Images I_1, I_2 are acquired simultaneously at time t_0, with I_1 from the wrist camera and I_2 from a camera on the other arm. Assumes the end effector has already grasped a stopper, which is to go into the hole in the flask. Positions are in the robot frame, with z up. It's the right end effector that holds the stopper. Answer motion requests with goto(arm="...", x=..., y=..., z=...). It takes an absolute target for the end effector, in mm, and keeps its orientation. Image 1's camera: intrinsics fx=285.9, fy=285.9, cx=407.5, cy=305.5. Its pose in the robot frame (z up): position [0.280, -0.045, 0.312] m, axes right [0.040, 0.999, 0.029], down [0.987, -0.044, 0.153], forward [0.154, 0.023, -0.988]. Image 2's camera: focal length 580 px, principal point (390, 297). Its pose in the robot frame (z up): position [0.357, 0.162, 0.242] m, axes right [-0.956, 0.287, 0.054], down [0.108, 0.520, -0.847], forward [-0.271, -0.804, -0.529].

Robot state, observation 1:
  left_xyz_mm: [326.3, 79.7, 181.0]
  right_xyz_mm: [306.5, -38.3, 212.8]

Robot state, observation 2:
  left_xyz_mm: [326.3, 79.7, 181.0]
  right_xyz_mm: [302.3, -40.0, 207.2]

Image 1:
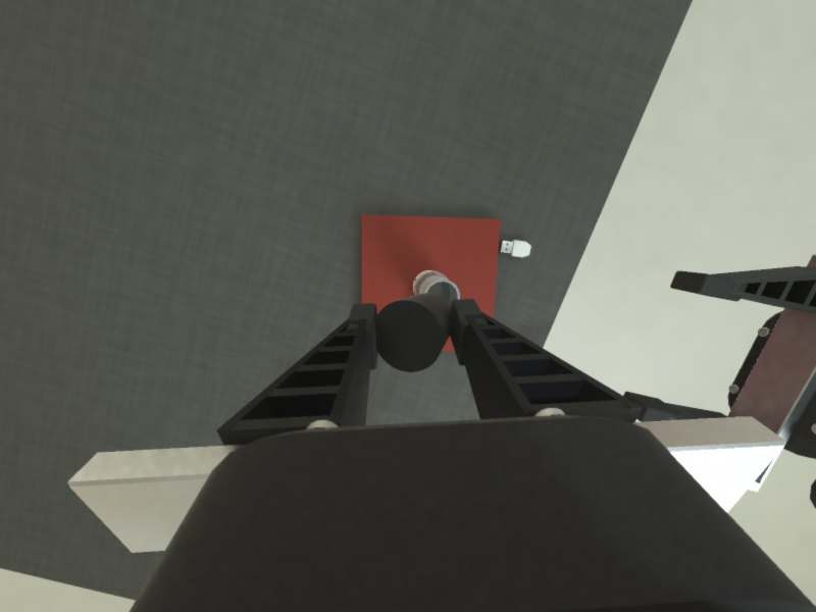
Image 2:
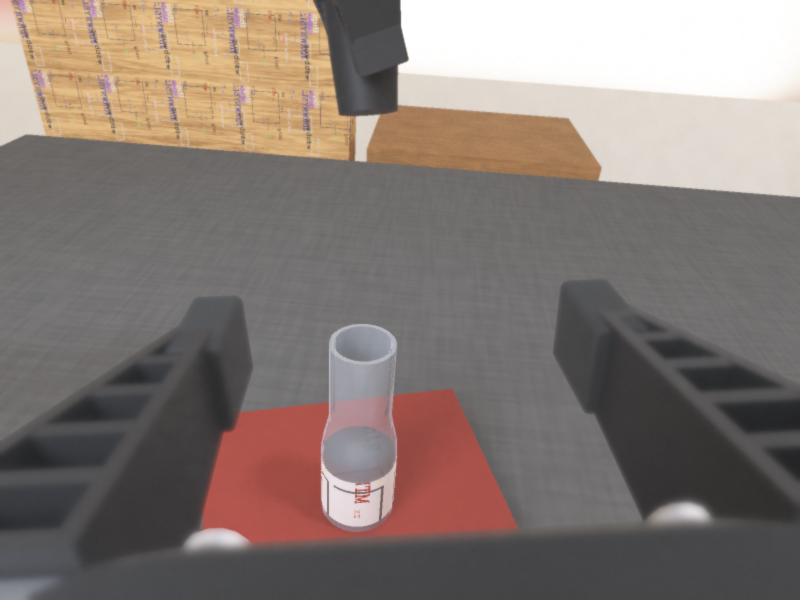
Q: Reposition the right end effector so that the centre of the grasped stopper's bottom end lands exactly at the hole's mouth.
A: goto(arm="right", x=305.8, y=-23.4, z=122.3)
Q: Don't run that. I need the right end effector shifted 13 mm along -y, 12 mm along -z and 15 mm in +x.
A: goto(arm="right", x=317.3, y=-53.0, z=195.2)
